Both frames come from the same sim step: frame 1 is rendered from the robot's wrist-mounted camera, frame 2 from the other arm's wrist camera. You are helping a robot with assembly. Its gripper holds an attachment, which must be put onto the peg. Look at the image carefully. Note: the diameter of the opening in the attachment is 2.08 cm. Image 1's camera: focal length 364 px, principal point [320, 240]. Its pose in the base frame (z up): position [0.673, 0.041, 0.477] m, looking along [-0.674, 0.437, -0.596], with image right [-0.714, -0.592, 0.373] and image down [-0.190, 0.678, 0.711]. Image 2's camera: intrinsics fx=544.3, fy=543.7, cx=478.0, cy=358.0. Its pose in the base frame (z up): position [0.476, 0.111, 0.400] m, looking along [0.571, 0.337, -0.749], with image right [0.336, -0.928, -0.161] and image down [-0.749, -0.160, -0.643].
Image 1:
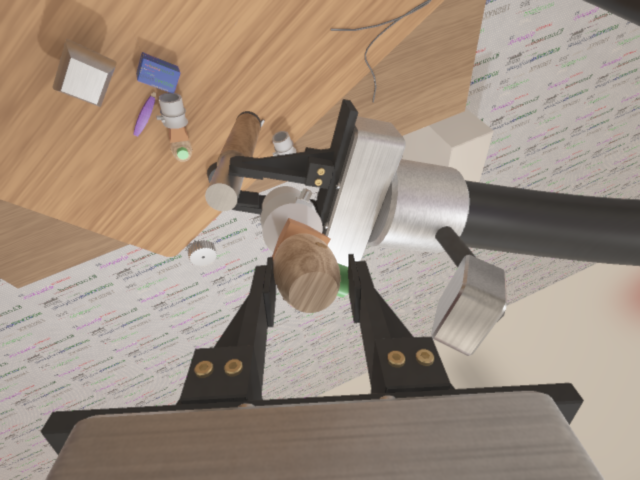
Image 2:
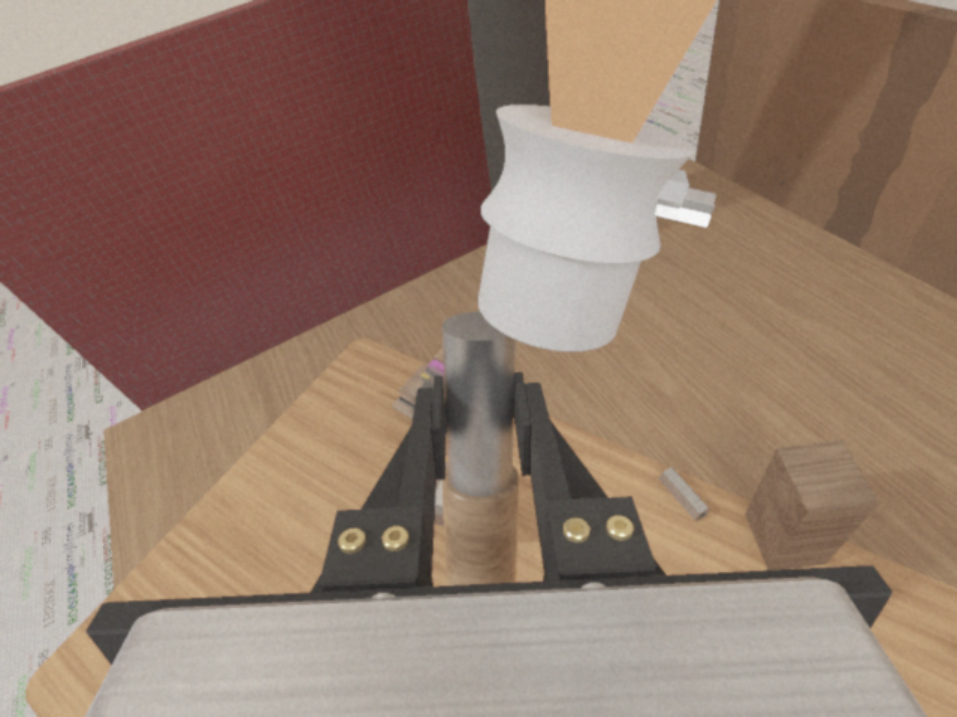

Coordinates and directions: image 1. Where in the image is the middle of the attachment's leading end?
[284, 207]
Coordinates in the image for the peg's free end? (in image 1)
[221, 197]
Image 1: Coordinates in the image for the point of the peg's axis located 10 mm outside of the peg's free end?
[218, 205]
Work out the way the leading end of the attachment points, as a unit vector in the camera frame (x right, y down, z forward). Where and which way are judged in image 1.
[-0.21, -0.45, 0.87]
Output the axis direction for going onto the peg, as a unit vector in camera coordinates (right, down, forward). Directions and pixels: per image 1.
[-0.05, -0.57, 0.82]
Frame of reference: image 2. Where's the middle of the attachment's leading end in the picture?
[547, 313]
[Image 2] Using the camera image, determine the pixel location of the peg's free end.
[479, 325]
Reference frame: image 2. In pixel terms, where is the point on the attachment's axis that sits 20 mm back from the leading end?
[573, 211]
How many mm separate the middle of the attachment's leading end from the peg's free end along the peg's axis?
19.2 mm
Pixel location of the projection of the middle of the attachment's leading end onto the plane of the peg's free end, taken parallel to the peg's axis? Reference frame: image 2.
[542, 399]
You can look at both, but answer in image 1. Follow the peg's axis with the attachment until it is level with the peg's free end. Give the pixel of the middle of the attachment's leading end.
[285, 192]
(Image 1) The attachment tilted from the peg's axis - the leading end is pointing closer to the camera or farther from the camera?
farther
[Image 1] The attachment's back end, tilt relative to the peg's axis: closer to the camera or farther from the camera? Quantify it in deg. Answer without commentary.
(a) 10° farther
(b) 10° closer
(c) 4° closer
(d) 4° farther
b
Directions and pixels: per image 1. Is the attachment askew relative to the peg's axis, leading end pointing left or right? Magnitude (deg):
7° left
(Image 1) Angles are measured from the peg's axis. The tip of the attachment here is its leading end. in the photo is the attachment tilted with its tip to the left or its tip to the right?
left
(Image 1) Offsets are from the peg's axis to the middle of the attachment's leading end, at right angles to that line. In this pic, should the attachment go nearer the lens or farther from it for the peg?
Farther
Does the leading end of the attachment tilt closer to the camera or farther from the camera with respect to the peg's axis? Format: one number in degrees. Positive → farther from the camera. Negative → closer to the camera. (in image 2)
7
